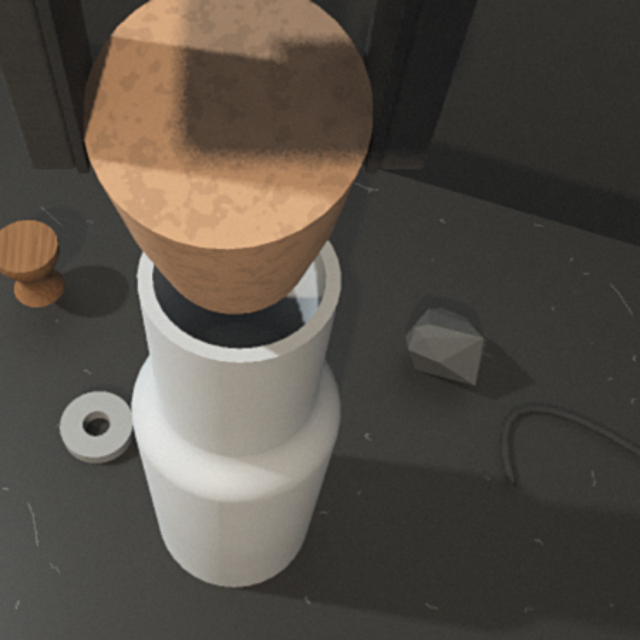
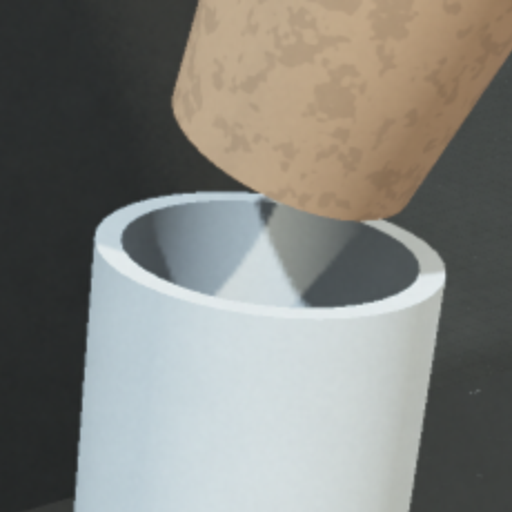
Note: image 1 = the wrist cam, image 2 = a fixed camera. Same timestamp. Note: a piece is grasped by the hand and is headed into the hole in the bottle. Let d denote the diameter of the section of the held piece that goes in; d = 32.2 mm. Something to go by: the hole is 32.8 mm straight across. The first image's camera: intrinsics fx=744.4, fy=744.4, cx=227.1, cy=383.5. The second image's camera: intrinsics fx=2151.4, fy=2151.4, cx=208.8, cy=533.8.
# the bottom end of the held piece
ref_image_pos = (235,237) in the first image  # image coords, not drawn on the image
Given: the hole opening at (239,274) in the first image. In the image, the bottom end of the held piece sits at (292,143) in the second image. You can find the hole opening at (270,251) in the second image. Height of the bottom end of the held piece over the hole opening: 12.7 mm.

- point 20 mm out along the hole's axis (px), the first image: (240,201)
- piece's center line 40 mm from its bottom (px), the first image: (227,118)
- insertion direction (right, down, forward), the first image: [0.00, 0.47, 0.88]
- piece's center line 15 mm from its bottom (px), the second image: (349,20)
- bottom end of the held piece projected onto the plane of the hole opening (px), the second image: (279,256)
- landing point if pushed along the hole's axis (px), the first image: (234,280)
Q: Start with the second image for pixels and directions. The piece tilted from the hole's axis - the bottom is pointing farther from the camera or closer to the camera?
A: farther
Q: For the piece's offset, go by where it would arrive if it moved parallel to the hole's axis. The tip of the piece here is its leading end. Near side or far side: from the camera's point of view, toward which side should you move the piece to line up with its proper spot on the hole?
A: Far side
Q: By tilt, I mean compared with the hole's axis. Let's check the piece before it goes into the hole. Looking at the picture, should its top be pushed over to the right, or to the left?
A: Left
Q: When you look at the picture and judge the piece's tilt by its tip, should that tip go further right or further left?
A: The tip should go further right.
